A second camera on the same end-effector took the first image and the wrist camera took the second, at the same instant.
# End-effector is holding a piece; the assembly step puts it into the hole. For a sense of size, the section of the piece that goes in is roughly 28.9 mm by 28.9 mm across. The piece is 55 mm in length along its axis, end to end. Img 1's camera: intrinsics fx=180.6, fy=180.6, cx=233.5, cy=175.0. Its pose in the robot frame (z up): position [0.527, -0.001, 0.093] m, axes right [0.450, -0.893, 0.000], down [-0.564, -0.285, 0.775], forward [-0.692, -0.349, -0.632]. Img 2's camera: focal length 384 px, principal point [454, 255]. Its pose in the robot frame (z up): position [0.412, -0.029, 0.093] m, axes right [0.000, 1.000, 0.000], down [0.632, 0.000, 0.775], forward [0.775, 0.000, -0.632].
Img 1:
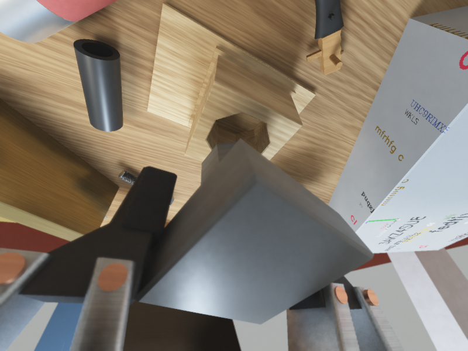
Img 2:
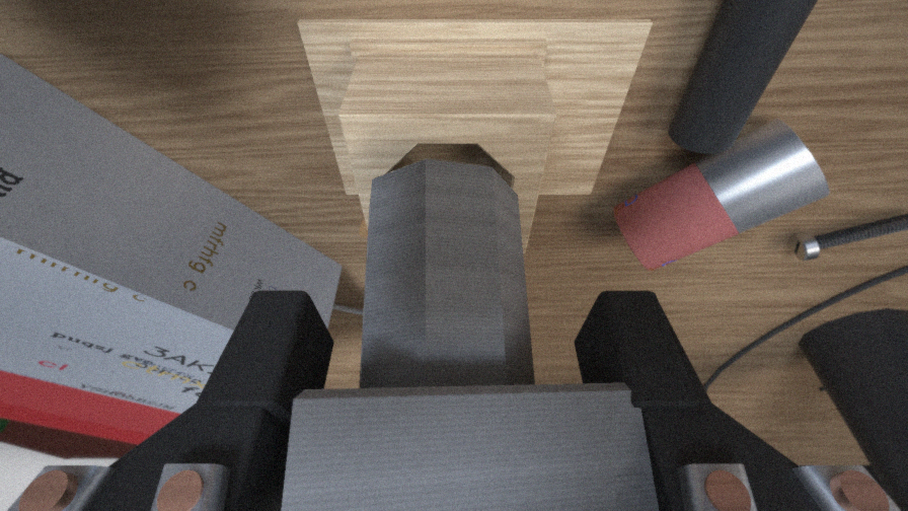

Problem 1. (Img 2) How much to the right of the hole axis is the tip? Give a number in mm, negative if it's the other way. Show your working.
Tip at [441, 197], hole at [448, 197]
Gap along the axis ≈ 10.1 mm
Pushed straight in, it lands at [442, 167]
Its miss has a component of 6.7 px to the left
Scale that way ≈ 4.28 px/mm
Offset = 6.7 / 4.28 = 1.6 mm
Final answer: -1.6
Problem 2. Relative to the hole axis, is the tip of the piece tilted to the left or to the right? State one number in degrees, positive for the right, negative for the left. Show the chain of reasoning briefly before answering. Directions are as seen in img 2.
Tip at [441, 197]
50 mm back along its center line: [445, 469]
If it were straight, that would be at [433, 467]
The difference has a component of 12.3 px to the right
At about 6.9 px/mm, that's 12.3 / 6.9 = 1.8 mm
Its rear end leans asin(1.8 / 50) = 2° that way, so its tip points to the left
Final answer: -2
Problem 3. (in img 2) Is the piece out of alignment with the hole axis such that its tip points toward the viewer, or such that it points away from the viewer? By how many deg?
Toward, 19°
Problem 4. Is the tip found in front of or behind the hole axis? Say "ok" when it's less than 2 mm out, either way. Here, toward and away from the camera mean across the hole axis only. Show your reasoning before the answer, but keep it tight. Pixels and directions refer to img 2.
Img 2: tip at [441, 197], hole at [448, 197]
Img 1: tip at [232, 168], hole at [238, 141]
Let g be the gap along the axis, d the offset away from img 2's camera, and s the offset to the right in img 2
s ≈ -1.6 mm
In img 2 it looks 0.1 mm out along the axis: 0.67 g + 0.74 d + 0.01 s = 0.1
In img 1 it looks 13.0 mm out along the axis: 0.65 g - 0.65 d - 0.39 s = 13.0
Solving: g = 10.1 mm, d = -9.0 mm
Final answer: In front
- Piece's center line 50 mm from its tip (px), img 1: [255, 261]
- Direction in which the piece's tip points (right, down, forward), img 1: [-0.13, -0.54, 0.83]
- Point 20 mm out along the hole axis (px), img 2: [447, 262]
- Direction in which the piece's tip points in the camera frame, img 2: [-0.02, -0.94, 0.34]
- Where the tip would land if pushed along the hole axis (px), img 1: [232, 154]
